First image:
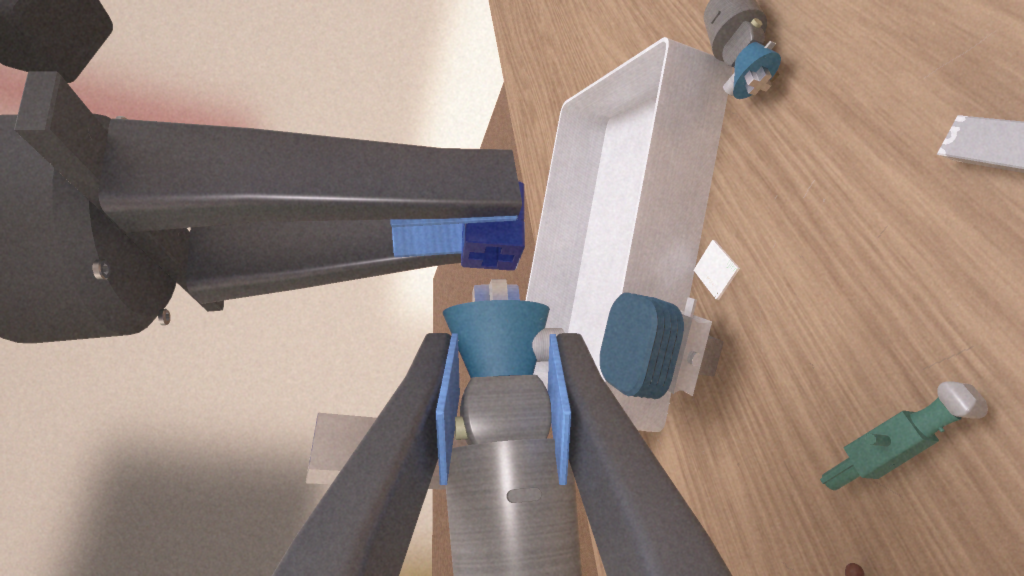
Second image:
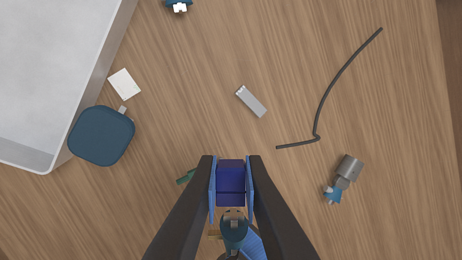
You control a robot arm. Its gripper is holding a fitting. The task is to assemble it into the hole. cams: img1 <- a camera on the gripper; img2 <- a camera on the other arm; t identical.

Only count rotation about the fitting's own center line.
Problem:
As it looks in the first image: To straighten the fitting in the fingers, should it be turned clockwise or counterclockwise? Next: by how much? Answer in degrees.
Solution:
counterclockwise, 10°

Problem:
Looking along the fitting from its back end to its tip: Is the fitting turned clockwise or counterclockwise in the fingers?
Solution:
clockwise

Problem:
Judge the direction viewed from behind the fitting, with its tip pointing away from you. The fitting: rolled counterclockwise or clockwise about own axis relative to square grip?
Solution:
clockwise

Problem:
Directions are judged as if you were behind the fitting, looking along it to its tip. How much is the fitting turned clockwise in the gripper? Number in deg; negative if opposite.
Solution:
10
